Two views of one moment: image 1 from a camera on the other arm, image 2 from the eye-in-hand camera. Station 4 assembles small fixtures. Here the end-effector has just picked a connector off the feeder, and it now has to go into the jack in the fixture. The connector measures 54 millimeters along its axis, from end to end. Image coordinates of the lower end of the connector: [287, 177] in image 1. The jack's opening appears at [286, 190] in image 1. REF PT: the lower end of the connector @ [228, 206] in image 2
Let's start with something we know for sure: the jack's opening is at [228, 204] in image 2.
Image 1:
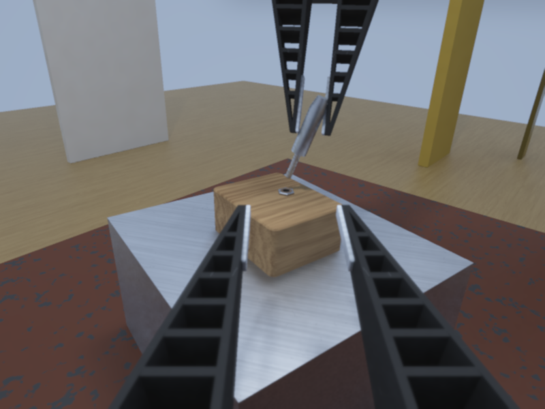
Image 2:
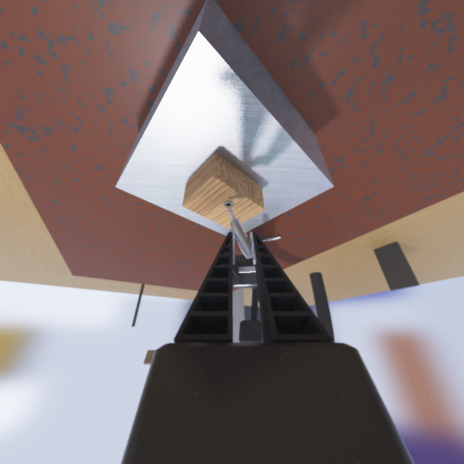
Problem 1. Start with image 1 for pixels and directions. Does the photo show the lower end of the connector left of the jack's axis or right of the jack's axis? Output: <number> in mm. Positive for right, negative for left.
0.7
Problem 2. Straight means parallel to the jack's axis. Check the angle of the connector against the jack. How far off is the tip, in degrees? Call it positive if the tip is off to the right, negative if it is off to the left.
-19°
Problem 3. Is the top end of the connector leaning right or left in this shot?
Right.
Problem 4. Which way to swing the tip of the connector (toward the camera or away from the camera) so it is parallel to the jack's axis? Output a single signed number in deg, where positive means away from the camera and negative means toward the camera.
-4
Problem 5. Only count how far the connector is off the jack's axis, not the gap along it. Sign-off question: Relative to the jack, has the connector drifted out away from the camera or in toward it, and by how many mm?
Out away from the camera, 5.5 mm
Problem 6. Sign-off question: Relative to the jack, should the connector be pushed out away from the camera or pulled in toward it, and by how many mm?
In toward the camera, 5.5 mm
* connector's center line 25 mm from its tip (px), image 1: [303, 142]
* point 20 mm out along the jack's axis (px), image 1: [287, 160]
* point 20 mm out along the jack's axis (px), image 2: [228, 221]
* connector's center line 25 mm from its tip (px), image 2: [237, 228]
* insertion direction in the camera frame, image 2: [0.00, -0.86, 0.51]
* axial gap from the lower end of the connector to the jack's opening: 6.9 mm
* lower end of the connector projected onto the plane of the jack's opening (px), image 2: [228, 201]
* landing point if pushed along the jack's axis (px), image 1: [287, 187]
